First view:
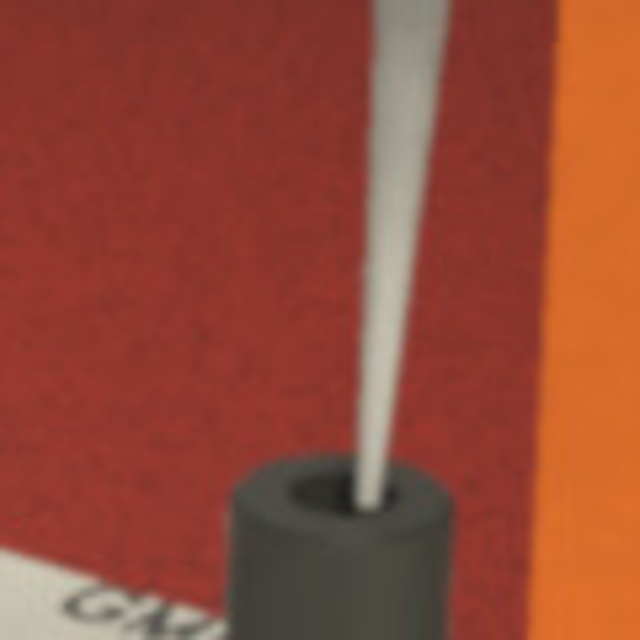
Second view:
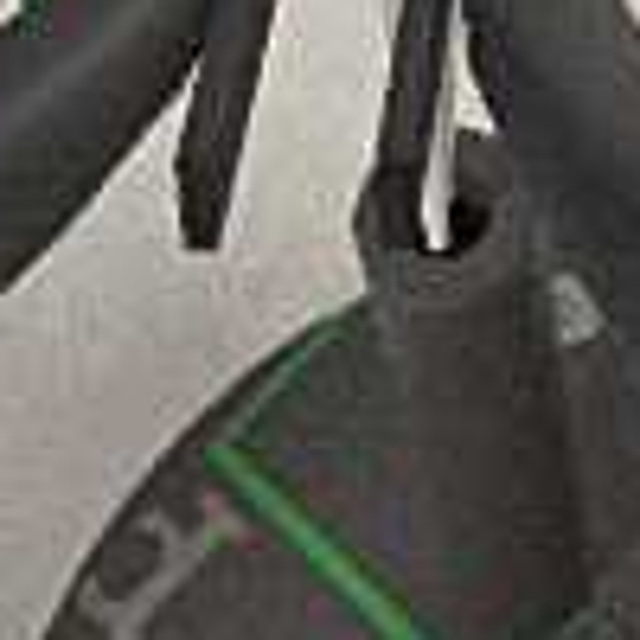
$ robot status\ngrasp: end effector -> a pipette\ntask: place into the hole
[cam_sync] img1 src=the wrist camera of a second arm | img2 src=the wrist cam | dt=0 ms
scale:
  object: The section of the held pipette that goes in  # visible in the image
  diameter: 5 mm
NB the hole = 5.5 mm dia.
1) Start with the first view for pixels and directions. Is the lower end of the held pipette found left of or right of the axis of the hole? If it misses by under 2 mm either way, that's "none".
none

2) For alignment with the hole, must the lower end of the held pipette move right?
no

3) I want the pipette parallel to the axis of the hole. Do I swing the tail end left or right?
left

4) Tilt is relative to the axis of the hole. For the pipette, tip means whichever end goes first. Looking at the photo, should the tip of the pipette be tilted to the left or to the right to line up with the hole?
To the right.

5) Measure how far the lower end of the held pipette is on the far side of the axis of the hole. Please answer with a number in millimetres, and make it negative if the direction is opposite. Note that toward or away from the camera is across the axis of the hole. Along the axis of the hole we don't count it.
-1.3

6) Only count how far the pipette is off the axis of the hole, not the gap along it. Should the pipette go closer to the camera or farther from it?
Farther

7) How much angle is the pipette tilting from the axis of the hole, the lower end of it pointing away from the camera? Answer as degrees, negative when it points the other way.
-3

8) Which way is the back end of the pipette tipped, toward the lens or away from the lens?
Away from the lens

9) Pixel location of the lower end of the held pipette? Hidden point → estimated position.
(367, 503)

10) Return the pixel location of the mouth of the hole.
(343, 493)

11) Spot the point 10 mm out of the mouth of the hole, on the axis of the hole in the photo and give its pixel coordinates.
(352, 301)

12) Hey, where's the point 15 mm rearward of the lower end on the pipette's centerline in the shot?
(394, 207)

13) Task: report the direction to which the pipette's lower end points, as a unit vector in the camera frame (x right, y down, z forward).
[-0.11, 0.95, 0.28]

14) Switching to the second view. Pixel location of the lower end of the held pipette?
(438, 242)

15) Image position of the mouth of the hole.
(445, 213)

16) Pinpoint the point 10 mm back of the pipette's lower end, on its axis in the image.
(433, 176)

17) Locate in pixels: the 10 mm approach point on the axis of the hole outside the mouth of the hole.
(430, 146)

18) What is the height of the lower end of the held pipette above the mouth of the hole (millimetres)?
0.1

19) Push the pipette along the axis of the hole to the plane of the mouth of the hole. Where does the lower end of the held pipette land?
(438, 243)

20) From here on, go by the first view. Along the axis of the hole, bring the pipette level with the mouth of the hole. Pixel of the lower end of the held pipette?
(367, 505)
